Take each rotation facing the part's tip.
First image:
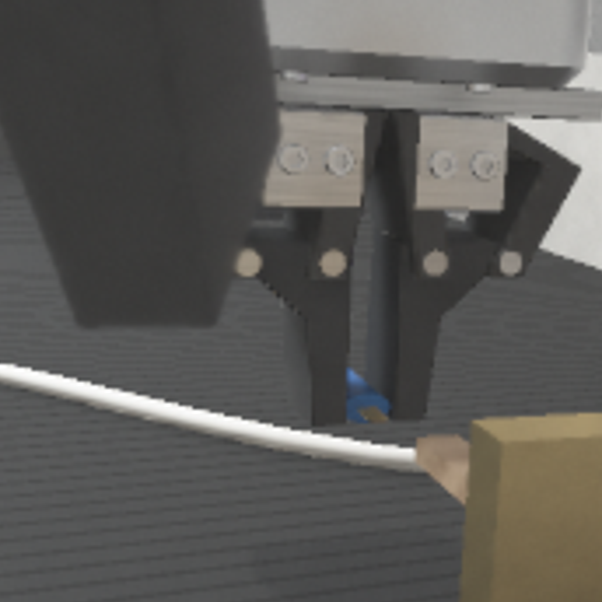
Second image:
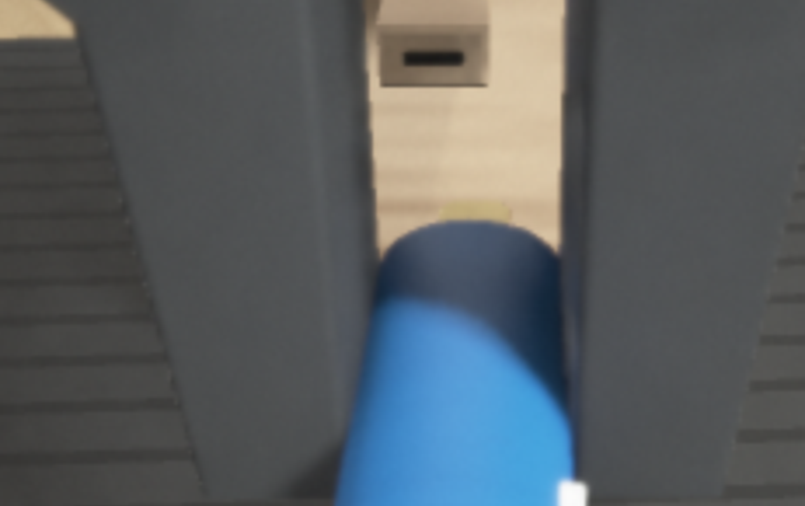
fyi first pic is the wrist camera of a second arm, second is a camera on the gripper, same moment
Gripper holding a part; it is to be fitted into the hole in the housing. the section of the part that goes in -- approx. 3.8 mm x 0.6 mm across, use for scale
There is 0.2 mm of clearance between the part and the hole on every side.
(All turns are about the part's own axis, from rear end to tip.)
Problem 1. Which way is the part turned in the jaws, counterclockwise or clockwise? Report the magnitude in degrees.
0°

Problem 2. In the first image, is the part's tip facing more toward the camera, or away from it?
Toward
